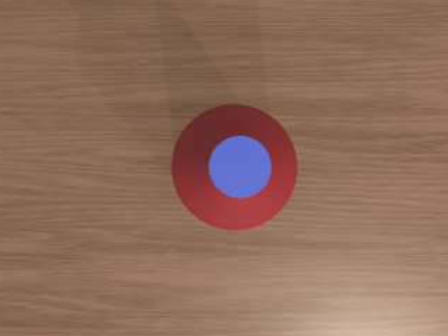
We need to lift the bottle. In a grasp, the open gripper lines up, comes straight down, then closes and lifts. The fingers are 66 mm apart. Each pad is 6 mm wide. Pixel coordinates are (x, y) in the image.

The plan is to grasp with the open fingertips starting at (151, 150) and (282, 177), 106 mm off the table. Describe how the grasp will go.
It's held firmly, and lifts cleanly.
